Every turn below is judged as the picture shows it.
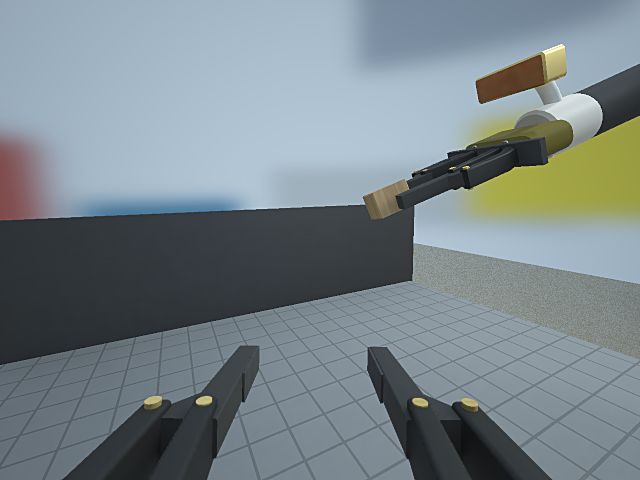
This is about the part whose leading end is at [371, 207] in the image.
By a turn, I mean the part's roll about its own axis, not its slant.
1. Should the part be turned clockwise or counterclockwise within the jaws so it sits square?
Clockwise
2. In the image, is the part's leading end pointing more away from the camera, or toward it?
Toward
